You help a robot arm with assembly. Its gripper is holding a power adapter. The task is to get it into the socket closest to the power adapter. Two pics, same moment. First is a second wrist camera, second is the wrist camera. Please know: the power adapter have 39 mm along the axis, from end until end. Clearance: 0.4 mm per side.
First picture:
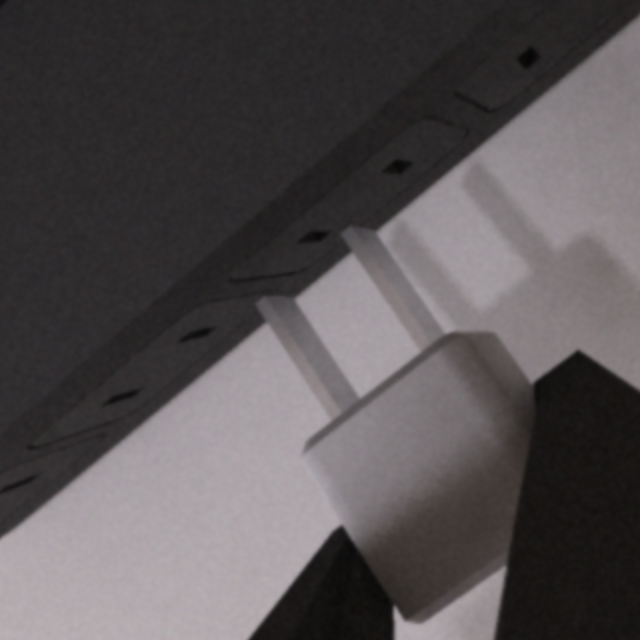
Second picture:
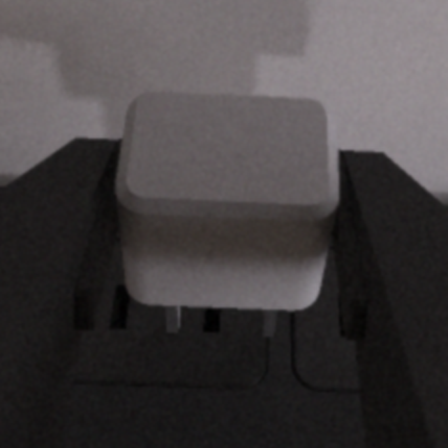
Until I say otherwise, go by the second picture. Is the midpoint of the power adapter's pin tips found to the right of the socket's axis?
Yes

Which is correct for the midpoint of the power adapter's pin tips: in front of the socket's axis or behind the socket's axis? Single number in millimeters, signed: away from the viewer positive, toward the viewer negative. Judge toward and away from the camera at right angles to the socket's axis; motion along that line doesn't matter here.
-2.7

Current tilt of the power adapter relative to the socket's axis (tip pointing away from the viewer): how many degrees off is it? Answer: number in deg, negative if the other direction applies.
+7

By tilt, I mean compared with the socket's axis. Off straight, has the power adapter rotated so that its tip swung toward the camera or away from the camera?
Away from the camera
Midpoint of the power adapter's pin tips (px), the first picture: (313, 263)
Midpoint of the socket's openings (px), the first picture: (356, 202)
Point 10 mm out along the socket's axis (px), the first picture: (409, 272)
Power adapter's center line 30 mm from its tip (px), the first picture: (463, 487)
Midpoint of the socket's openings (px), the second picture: (166, 308)
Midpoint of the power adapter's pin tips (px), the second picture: (221, 312)
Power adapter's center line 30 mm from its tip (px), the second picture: (227, 192)
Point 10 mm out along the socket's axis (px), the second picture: (165, 265)
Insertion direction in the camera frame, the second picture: [-0.07, 0.77, 0.63]
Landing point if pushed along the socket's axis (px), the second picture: (221, 324)
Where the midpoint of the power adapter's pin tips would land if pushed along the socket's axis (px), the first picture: (299, 244)

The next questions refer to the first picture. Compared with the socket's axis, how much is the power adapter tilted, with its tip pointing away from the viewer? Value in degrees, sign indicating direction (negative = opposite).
+7

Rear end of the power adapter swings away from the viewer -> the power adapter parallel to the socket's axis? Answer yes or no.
Yes
